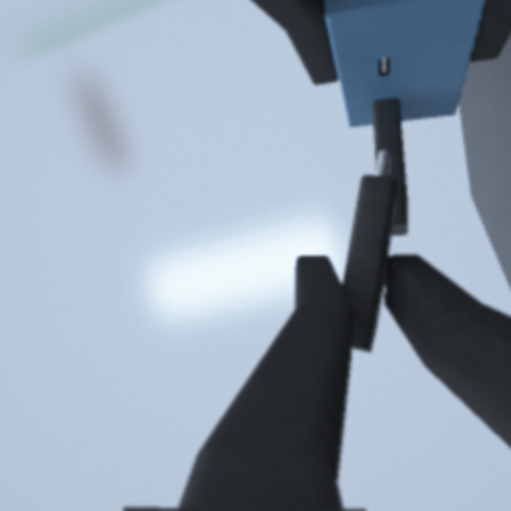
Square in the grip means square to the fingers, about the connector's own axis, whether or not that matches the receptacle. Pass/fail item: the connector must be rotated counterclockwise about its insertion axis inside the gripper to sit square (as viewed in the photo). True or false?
False
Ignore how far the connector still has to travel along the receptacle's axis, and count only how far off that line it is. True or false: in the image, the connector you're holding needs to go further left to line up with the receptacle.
False
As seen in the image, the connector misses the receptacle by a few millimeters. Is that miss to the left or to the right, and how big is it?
To the left, 1 mm
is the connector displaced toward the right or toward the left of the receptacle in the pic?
toward the left
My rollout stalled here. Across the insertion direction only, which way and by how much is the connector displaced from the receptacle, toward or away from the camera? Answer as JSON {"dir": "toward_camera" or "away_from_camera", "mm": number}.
{"dir": "toward_camera", "mm": 4}
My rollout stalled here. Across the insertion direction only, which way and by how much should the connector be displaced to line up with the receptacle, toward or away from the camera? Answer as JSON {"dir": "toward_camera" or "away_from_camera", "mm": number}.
{"dir": "away_from_camera", "mm": 4}
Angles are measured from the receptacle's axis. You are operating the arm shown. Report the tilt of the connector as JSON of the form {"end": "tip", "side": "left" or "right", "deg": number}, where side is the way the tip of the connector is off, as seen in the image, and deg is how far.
{"end": "tip", "side": "right", "deg": 12}
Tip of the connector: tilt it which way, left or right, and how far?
12° to the left
